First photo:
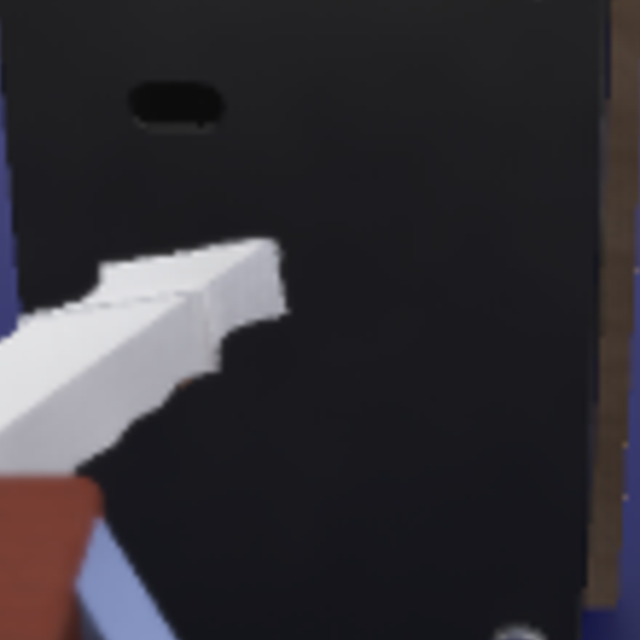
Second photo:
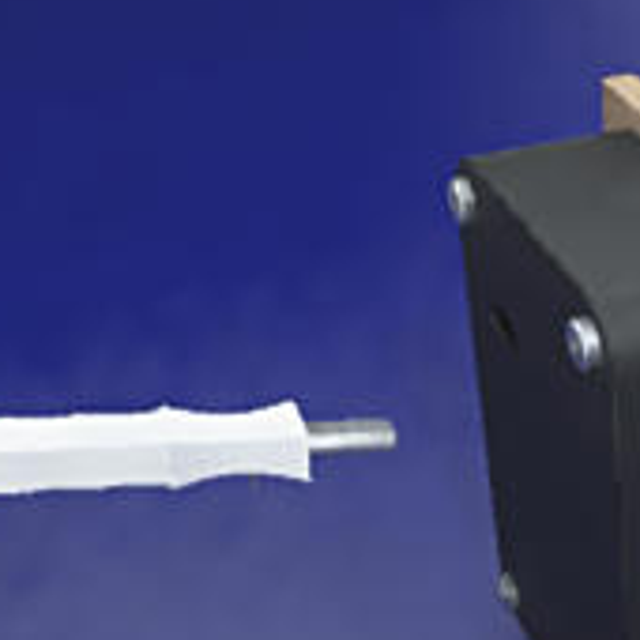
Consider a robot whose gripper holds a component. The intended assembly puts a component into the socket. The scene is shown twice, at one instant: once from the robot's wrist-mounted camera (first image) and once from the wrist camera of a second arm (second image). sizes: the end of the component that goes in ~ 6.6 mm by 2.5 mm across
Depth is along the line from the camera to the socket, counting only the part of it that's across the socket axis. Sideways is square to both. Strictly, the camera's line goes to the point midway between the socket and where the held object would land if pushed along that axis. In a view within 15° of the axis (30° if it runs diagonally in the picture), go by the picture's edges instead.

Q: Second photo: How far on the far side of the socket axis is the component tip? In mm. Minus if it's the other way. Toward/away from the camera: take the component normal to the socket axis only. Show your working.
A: The second photo: tip at (390,435), socket at (504,326)
The first photo: tip at (239,257), socket at (175,106)
Let g be the gap along the axis, d the offset away from the second photo's camera, and s the offset downward in the second photo
s ≈ 9.2 mm
In the second photo it looks 15.7 mm out along the axis: 0.96 g + 0.26 d - 0.01 s = 15.7
In the first photo it looks 6.0 mm out along the axis: 0.38 g + 0.87 d + 0.33 s = 6.0
Solving: g = 17.6 mm, d = -4.3 mm
=> -4.3

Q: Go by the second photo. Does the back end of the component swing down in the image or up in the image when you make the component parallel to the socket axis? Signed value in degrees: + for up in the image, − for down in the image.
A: -11

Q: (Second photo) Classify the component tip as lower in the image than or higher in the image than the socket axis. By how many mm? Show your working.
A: Tip at (390,435), socket at (504,326)
Gap along the axis ≈ 17.5 mm
Pushed straight in, it lands at (533,399)
Its miss has a component of 77.4 px down in the image
Scale that way ≈ 8.46 px/mm
Offset = 77.4 / 8.46 = 9.1 mm
=> lower, 9.1 mm

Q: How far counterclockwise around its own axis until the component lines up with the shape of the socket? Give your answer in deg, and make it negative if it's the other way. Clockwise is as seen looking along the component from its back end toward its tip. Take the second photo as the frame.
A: -12
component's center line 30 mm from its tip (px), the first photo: (79,369)
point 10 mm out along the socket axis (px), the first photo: (145,147)
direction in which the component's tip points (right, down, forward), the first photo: [0.26, -0.31, 0.92]
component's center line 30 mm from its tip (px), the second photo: (106,450)
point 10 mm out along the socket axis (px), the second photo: (424,345)
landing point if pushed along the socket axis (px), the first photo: (282,175)
